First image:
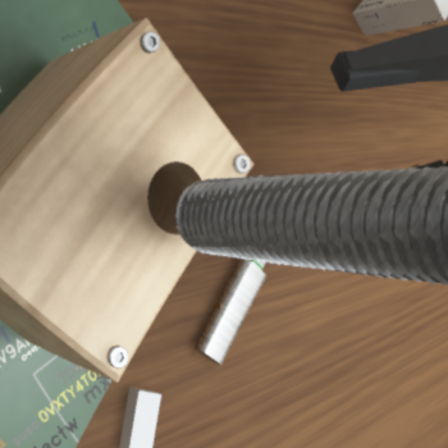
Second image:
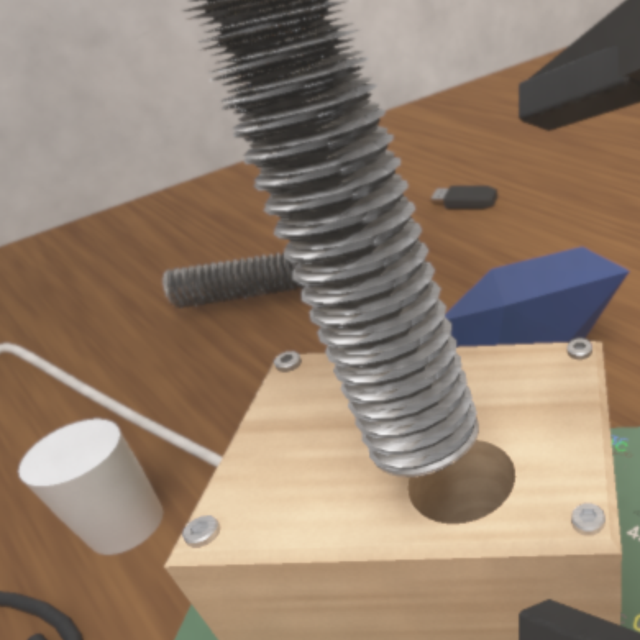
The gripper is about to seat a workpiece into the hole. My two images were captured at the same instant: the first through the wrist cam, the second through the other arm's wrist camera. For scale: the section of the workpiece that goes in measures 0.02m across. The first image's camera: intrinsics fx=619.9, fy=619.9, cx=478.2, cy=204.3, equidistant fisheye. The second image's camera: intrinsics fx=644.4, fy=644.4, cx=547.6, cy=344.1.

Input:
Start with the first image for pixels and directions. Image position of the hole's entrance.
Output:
(177, 198)
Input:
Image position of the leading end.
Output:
(206, 215)
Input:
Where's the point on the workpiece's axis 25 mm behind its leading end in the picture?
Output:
(253, 217)
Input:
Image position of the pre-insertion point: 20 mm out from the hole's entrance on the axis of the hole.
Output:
(219, 197)
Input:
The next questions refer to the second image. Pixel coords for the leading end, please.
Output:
(427, 441)
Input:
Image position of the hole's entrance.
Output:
(462, 479)
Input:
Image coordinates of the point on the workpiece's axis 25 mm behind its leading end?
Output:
(382, 318)
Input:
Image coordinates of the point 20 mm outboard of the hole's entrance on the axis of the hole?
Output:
(445, 403)
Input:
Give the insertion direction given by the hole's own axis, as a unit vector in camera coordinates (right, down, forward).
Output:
[0.06, 0.79, 0.62]
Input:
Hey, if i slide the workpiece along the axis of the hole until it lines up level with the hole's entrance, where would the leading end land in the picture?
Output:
(440, 492)
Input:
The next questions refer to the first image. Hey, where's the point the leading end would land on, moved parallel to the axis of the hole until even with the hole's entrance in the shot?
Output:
(177, 215)
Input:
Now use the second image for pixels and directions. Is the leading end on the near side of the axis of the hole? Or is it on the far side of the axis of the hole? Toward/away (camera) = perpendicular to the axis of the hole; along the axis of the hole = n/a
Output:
Near side
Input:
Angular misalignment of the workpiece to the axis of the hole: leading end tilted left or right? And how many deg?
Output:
5° right
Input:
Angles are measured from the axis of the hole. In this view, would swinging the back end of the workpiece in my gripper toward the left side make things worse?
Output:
Yes
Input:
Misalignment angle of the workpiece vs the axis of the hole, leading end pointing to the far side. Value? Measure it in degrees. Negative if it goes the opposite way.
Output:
-9
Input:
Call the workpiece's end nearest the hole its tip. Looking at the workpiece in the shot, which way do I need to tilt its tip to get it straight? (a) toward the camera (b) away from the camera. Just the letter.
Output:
b
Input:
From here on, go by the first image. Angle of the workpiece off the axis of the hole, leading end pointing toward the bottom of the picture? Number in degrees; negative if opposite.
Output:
-1
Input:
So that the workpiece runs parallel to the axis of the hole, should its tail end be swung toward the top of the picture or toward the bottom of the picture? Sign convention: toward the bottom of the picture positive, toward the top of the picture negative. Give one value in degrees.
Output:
-1
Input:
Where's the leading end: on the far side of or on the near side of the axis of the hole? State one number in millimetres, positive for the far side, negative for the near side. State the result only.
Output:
-0.2
